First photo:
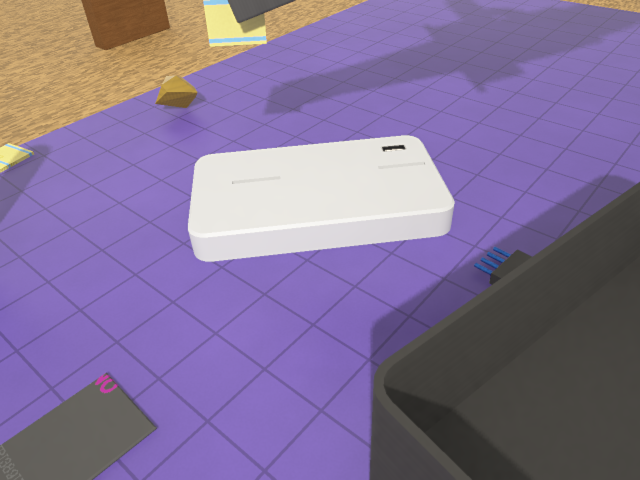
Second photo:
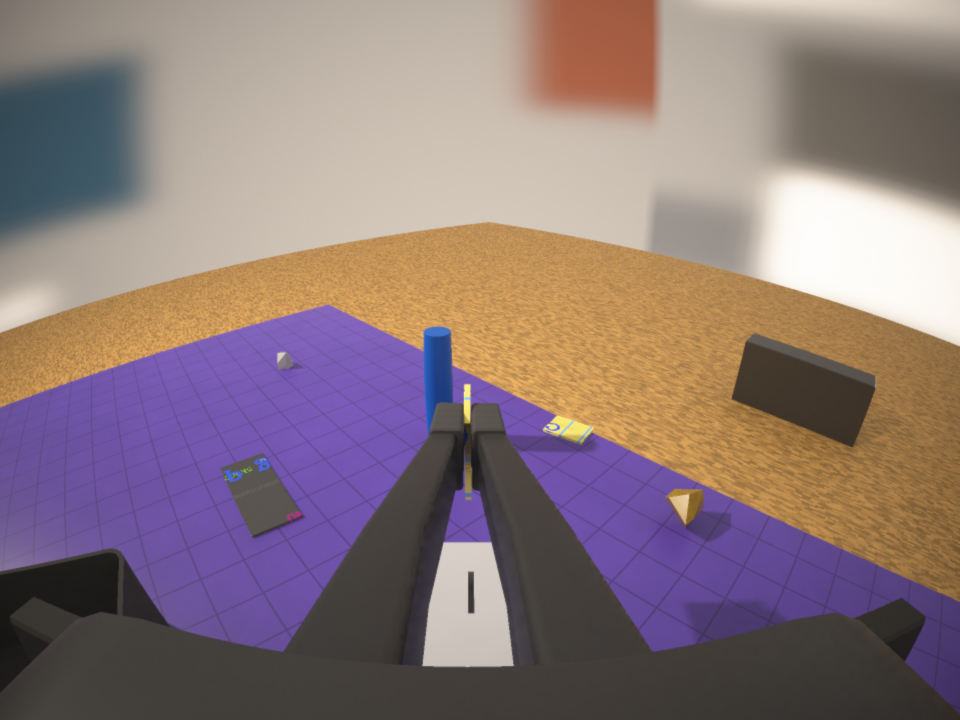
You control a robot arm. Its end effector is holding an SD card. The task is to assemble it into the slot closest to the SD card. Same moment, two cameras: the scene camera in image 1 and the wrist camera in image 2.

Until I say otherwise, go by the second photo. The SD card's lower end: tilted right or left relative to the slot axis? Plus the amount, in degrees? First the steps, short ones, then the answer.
Lower end at (468, 477)
30 mm back along its center line: (467, 407)
If it were straight, that would be at (468, 406)
The difference has a component of 1.0 px left
At about 3.06 px/mm, that's 1.0 / 3.06 = 0.3 mm
Its top leans asin(0.3 / 30) = 1° that way, so its lower end points right
Answer: 1° right
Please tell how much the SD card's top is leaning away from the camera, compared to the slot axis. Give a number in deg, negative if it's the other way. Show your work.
If it were straight, the SD card would be seen about 51° from end-on
It's seen about 49° from end-on
Its top leans 51 - 49 = 2° towards the camera, so its lower end points away from the camera
Answer: -2
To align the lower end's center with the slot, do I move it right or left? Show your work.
Lower end at (468, 477), slot at (471, 591)
Gap along the axis ≈ 69.4 mm
Pushed straight in, it lands at (469, 592)
Its miss has a component of 2.0 px left
Scale that way ≈ 2.2 px/mm
Offset = 2.0 / 2.2 = 0.9 mm
Answer: right
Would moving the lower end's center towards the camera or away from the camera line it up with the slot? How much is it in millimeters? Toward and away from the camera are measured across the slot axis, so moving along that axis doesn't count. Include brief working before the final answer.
The second photo: lower end at (468, 477), slot at (471, 591)
The first photo: lower end at (238, 44), slot at (256, 180)
Let g be the gap along the axis, d the offset away from the second photo's camera, and s the offset to the right in the second photo
s ≈ -0.9 mm
In the second photo it looks 41.2 mm out along the axis: 0.6 g + 0.8 d = 41.2
In the first photo it looks 57.9 mm out along the axis: 0.84 g + 0.03 d + 0.54 s = 57.9
Solving: g = 69.5 mm, d = -0.6 mm
Answer: 0.6 mm away
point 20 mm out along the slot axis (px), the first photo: (251, 145)
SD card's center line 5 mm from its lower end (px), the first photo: (237, 32)
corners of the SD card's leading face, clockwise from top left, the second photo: (465, 457), (471, 457), (471, 500), (465, 500)
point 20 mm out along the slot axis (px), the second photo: (470, 564)
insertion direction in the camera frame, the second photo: [-0.01, 0.91, 0.42]
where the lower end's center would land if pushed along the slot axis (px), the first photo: (257, 180)
